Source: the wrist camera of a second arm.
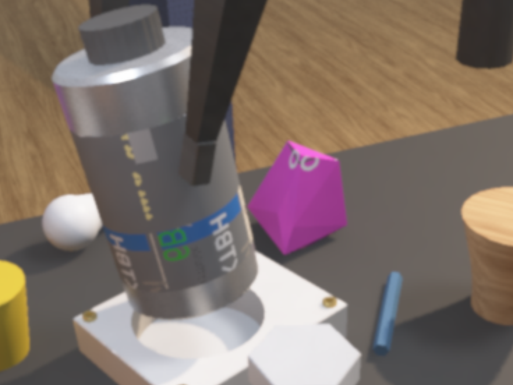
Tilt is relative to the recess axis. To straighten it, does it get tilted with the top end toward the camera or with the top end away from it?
Top toward

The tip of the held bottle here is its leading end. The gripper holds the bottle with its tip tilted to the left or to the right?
The tip is tilted to the right.

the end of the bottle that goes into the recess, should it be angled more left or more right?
left

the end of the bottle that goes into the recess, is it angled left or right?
right
